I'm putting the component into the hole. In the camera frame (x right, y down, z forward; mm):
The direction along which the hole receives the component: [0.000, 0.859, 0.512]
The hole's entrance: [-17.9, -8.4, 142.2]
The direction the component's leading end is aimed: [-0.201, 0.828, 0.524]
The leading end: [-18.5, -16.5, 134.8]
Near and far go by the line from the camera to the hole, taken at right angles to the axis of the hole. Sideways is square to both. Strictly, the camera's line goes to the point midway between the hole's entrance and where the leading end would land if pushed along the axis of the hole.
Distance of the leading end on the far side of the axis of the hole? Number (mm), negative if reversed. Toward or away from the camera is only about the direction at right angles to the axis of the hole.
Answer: -2.1
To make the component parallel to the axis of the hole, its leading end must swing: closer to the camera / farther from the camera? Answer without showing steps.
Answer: closer
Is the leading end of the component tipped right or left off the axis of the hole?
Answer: left
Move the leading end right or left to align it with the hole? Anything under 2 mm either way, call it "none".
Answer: none
